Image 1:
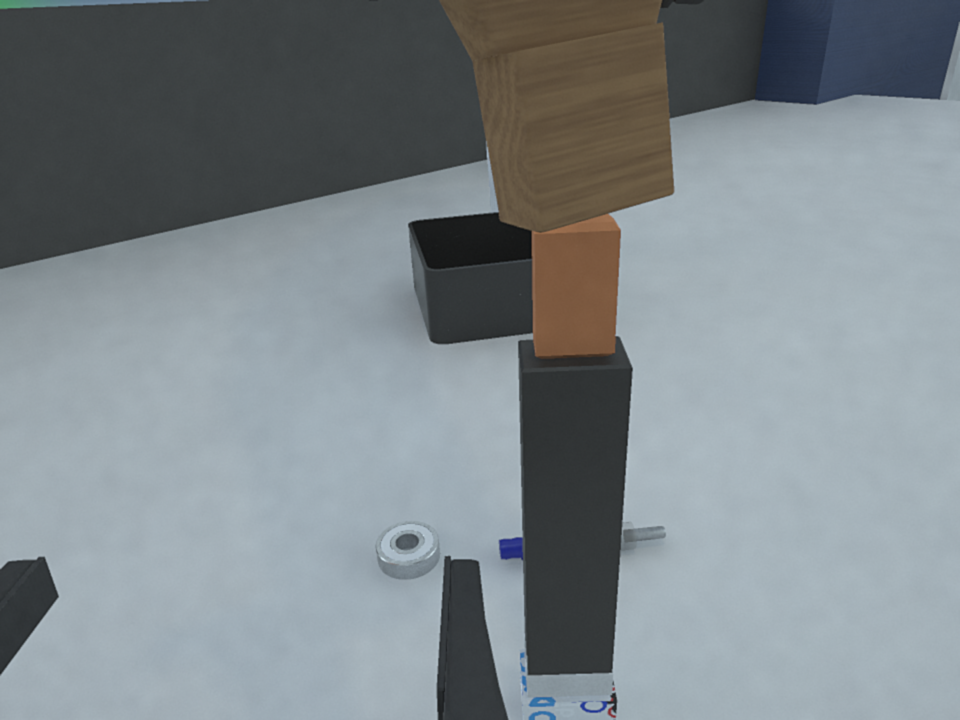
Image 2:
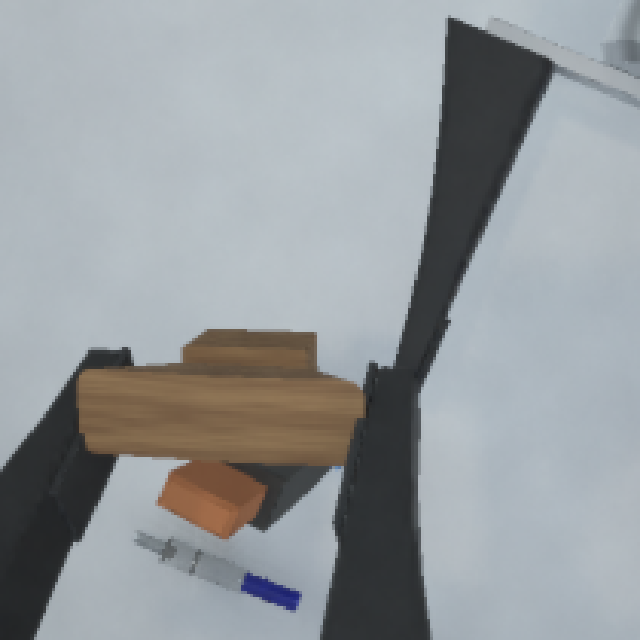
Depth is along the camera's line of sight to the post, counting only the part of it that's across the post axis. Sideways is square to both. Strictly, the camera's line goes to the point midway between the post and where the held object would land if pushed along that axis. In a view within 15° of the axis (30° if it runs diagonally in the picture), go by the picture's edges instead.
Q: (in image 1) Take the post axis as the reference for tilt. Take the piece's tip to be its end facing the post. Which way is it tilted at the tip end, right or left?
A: right
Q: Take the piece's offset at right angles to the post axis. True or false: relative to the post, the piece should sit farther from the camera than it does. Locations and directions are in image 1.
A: True
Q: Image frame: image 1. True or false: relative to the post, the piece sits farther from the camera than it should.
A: False
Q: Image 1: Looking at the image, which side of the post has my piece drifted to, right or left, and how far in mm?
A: Right, 1.6 mm
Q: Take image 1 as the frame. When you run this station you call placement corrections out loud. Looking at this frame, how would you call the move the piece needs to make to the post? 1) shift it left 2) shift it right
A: 1
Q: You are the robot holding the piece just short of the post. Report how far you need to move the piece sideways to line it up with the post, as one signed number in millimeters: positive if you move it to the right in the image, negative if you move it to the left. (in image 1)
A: -1.6 mm
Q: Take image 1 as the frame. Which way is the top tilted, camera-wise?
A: Away from the camera.
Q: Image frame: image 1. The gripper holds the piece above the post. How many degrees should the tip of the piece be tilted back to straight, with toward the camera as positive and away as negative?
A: -3°
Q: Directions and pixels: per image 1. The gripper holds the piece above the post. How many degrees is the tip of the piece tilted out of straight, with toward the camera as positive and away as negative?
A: +3°
